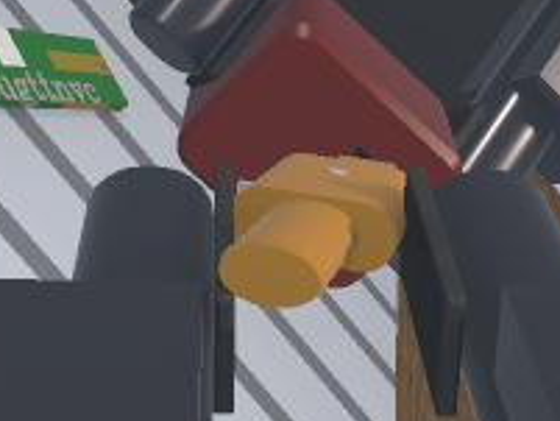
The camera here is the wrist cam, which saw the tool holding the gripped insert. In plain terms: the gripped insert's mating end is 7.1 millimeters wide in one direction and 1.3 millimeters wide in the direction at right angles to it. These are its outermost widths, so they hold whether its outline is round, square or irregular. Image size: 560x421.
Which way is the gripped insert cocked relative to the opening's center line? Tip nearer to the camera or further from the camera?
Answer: Further

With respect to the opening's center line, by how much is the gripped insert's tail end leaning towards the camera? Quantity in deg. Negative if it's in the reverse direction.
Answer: 14

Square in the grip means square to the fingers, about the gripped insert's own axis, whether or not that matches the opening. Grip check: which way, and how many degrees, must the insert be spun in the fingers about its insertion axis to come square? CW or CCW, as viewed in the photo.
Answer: CCW 6°

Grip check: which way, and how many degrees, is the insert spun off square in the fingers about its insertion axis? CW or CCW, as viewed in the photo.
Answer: CW 6°

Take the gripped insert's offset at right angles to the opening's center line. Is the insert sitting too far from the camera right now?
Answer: No

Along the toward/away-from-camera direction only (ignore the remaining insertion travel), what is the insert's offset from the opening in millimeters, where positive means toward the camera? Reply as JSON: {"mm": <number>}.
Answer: {"mm": 5.3}

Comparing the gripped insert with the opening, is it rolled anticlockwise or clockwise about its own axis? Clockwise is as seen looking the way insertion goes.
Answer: Anticlockwise

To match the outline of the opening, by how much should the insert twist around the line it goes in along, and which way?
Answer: Clockwise, 38°.

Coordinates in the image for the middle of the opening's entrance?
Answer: (374, 168)

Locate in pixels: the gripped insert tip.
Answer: (367, 164)

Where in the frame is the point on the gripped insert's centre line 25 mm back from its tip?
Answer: (335, 201)

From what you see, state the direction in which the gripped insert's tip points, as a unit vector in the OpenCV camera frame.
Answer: [0.25, -0.07, 0.96]

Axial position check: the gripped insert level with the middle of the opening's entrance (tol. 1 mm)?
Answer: No

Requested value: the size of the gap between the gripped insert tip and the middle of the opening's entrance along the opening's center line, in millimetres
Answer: 10.9

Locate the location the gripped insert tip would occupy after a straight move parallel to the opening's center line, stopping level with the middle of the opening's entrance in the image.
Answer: (363, 133)
